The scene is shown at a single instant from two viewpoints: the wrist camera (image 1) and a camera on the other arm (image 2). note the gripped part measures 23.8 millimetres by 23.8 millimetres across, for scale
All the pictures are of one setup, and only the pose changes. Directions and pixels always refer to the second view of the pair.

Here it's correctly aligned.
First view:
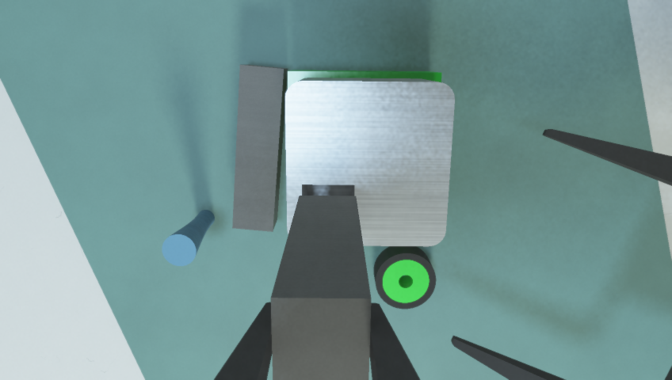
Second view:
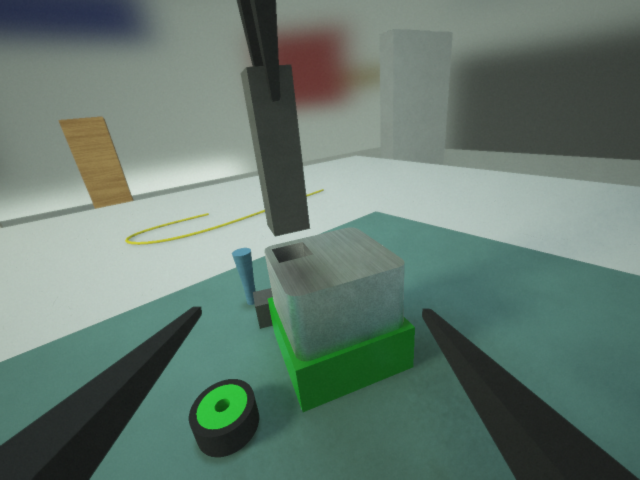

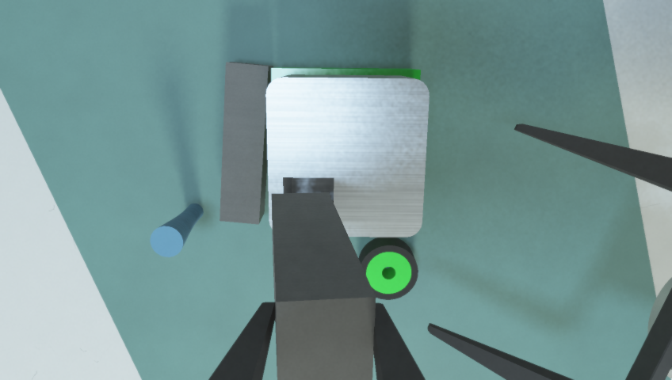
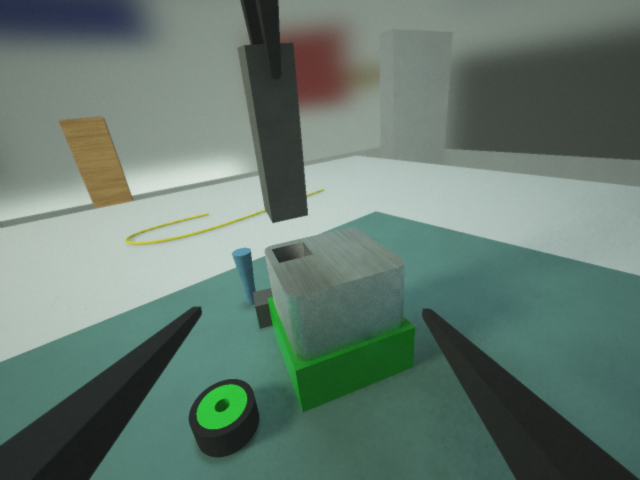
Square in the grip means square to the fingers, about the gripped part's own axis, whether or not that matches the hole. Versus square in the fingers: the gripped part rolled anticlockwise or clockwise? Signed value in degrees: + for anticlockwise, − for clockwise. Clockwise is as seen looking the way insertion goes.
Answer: -0.3

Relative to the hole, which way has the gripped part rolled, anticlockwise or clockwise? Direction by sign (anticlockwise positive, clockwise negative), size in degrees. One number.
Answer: -0.3

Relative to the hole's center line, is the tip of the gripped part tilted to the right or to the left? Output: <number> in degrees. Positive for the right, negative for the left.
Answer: -0.9
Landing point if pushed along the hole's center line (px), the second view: (291, 250)
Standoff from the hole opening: 29 mm

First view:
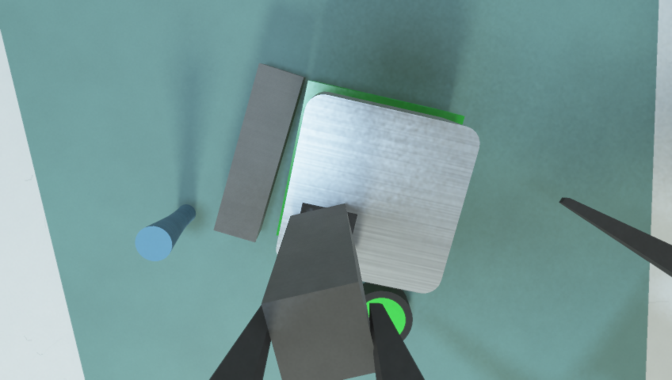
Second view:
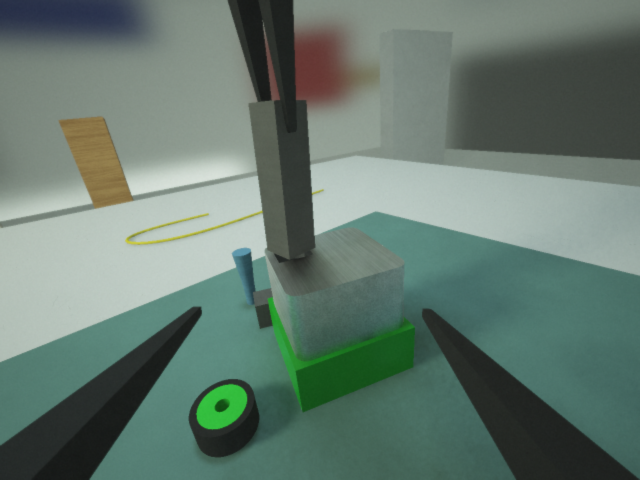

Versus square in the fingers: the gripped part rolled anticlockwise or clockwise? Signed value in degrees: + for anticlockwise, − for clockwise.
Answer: +13.5

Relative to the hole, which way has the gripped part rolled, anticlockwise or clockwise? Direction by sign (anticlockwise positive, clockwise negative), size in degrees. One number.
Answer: +25.5

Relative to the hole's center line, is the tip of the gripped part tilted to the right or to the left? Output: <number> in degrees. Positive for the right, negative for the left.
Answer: -2.6
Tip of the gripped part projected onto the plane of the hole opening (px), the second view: (291, 251)
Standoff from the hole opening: 2 mm

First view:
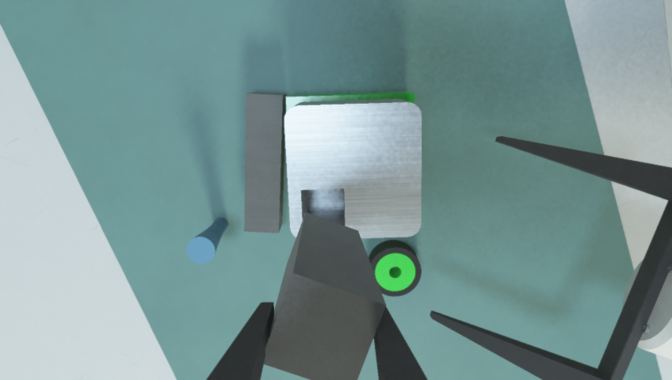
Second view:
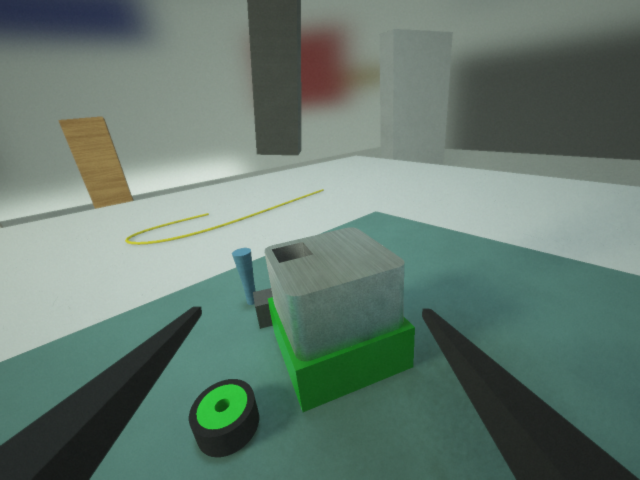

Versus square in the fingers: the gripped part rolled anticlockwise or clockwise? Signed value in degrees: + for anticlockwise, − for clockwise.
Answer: -19.5

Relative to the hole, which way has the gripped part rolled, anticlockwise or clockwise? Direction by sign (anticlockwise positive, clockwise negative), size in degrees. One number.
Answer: -22.0

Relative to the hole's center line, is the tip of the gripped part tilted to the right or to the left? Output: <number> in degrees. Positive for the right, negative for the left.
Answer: -6.5
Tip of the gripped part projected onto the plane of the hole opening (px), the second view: (294, 252)
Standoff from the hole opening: 67 mm

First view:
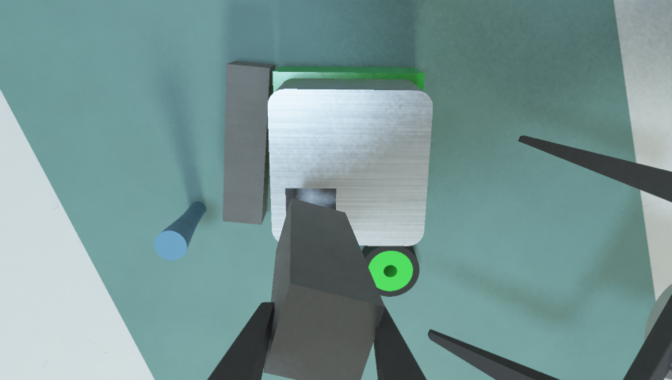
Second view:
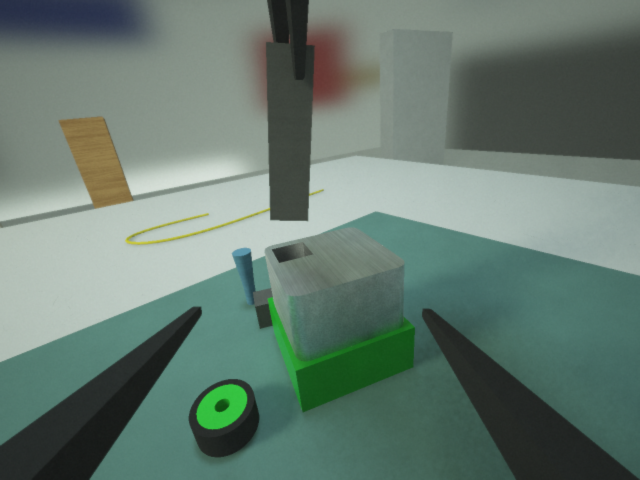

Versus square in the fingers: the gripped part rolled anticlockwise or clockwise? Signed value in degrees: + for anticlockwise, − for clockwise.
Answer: -16.1

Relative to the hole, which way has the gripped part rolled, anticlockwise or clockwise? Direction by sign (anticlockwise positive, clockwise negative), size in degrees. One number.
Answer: -16.4

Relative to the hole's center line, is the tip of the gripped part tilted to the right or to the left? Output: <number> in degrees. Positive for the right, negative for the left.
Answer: -7.9
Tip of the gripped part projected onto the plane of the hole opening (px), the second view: (294, 251)
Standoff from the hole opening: 28 mm

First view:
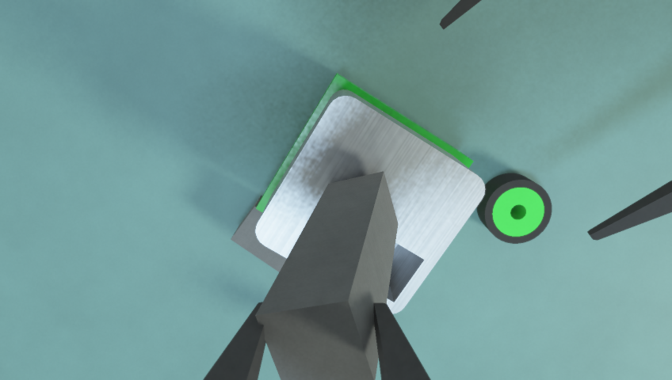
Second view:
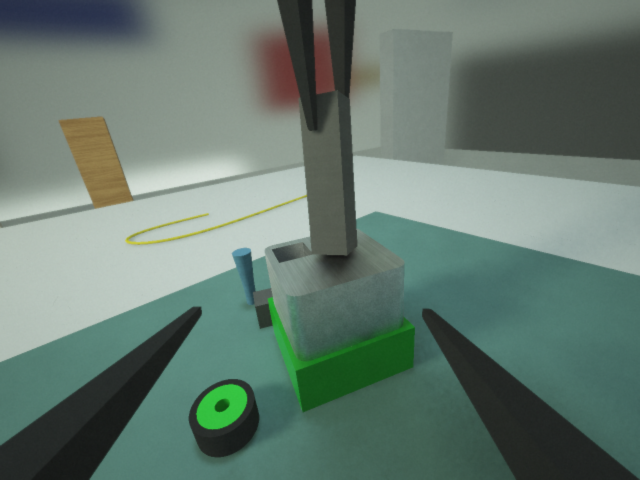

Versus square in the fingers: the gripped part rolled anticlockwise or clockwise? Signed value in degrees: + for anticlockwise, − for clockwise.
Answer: +17.3

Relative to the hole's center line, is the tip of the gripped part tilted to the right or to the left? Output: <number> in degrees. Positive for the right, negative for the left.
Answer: -1.7
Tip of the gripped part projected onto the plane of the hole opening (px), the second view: (335, 254)
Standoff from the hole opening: 3 mm
